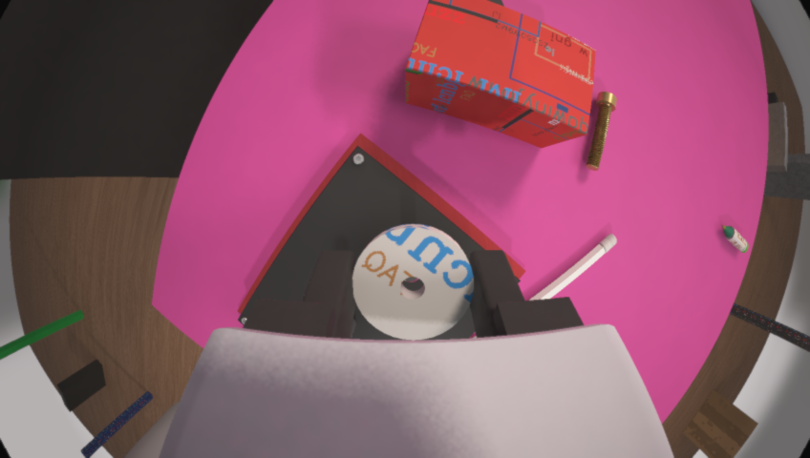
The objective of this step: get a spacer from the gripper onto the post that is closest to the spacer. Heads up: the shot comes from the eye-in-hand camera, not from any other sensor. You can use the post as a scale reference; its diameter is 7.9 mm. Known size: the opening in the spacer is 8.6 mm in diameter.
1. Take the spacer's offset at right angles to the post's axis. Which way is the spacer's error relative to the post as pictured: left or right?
Right

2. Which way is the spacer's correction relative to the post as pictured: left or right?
Left

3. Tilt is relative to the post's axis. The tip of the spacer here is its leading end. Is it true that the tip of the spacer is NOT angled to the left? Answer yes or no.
yes

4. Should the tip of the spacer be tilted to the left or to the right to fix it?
The tip should be tilted to the left.

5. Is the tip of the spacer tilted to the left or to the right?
The tip is tilted to the right.
